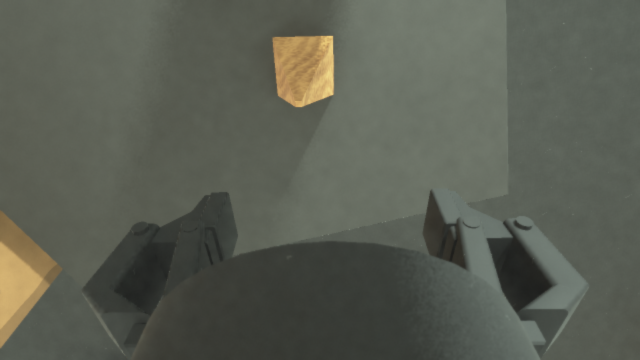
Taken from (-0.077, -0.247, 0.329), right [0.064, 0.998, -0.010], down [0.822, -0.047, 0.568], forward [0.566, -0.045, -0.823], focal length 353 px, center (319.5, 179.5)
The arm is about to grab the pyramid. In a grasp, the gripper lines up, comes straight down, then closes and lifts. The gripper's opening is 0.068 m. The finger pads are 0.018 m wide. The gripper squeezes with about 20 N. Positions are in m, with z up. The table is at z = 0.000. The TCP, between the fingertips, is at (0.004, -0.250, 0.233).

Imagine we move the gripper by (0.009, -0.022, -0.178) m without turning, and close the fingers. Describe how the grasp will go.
It's held firmly, and lifts cleanly.
